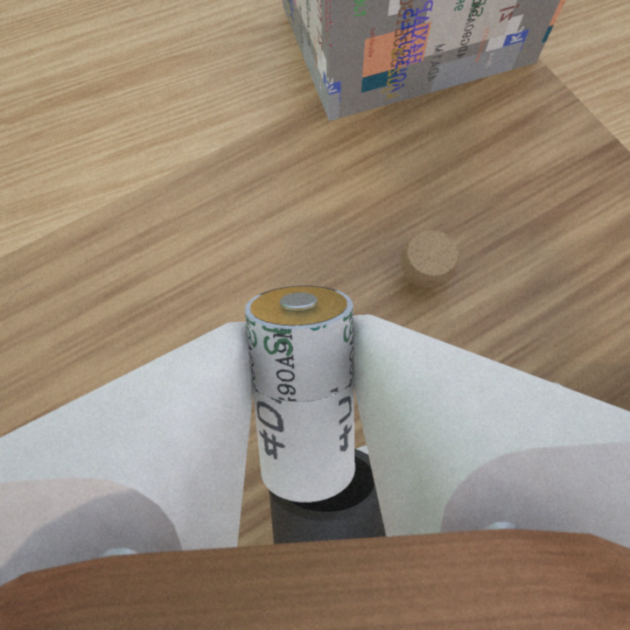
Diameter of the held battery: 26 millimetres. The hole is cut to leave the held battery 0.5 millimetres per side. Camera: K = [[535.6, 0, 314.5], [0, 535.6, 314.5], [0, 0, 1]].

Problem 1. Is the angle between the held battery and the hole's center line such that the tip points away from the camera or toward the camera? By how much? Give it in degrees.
Away, 4°
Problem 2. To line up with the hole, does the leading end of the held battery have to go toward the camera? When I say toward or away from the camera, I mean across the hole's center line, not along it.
No
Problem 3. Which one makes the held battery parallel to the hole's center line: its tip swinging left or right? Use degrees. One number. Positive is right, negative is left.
0
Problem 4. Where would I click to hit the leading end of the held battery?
[308, 469]
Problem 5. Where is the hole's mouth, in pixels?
[327, 479]
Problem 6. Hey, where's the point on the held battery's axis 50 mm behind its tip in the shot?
[298, 304]
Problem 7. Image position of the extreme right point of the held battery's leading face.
[354, 466]
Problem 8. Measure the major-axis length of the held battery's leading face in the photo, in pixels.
93 px
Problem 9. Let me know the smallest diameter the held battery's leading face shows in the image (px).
62 px
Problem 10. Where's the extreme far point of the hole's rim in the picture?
[325, 451]
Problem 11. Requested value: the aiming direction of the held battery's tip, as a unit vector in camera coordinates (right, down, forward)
[0.04, 0.91, 0.41]
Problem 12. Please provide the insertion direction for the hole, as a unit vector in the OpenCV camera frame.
[0.04, 0.93, 0.35]
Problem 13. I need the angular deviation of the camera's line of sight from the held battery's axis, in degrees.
50°
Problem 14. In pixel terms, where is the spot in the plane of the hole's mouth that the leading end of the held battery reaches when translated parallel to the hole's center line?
[308, 483]
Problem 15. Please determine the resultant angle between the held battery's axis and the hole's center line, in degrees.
4°
